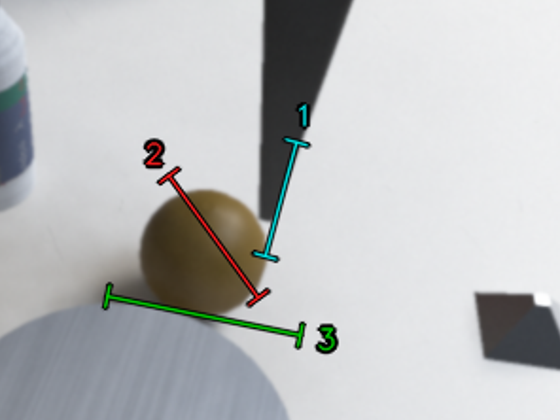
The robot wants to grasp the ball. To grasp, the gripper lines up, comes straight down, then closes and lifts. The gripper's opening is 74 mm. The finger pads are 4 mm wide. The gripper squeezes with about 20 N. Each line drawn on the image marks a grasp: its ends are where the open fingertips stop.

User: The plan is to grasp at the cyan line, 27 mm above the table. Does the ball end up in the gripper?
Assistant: No.
